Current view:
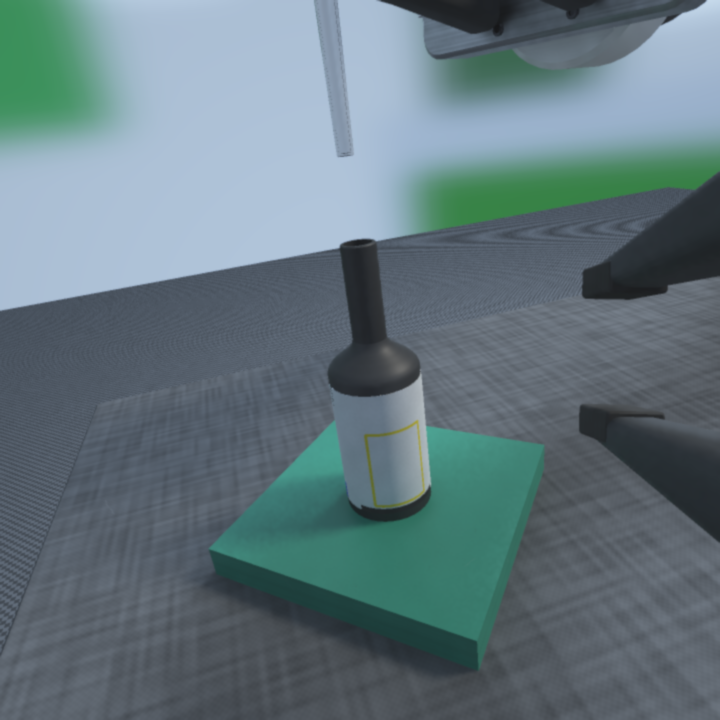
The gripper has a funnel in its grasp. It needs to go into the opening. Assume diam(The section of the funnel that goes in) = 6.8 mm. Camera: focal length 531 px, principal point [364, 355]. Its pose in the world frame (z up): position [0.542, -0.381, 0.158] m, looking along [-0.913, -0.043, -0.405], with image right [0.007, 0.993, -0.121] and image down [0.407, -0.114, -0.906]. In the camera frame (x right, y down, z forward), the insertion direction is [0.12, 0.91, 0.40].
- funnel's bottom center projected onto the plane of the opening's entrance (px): [356, 243]
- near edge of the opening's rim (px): [358, 245]
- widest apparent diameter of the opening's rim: 30 px
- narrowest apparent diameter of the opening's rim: 6 px
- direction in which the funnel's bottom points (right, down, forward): [0.12, 0.91, 0.41]
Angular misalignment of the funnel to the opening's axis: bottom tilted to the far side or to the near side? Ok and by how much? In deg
0.2 degrees to the far side
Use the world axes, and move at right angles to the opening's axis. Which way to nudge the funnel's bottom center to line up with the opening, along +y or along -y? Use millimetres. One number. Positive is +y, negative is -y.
0.3
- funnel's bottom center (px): [345, 155]
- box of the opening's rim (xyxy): [343, 239, 372, 246]
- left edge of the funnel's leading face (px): [337, 157]
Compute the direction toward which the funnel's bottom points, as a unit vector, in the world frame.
[0.00, 0.00, -1.00]
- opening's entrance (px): [357, 242]
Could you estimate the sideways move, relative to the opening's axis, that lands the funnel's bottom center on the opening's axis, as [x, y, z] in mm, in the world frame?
[-1.3, 0.3, 0.0]
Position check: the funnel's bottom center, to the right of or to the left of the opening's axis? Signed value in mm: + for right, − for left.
-0.3
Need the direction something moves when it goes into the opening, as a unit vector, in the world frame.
[0.00, 0.00, -1.00]
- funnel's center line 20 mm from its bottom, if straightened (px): [336, 85]
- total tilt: 0.2 degrees
